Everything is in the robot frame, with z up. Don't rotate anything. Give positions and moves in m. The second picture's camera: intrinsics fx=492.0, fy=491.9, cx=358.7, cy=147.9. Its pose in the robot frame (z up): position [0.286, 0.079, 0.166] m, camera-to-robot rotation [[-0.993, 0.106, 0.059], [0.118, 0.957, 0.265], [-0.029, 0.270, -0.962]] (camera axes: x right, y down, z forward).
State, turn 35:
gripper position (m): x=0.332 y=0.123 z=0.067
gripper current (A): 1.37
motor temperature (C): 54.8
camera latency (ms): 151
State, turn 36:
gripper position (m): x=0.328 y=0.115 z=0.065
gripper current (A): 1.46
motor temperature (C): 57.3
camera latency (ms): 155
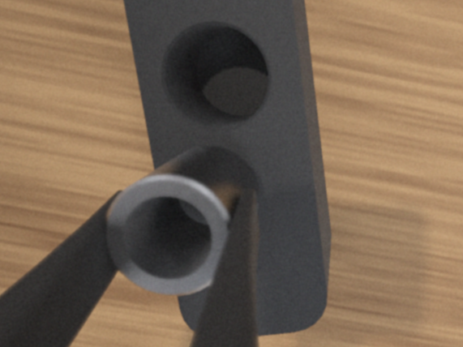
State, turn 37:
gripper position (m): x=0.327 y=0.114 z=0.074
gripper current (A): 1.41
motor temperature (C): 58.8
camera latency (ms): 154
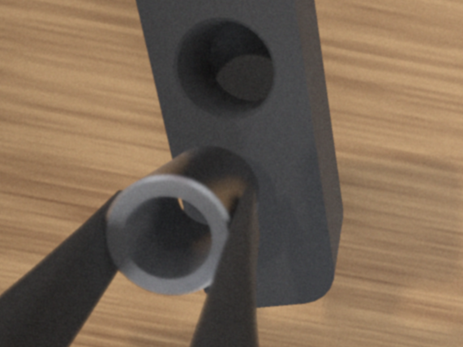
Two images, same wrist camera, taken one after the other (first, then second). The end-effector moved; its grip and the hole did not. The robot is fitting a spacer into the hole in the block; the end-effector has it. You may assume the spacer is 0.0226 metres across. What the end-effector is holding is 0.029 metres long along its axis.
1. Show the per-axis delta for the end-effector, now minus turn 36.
x=-0.001 y=-0.001 z=0.009
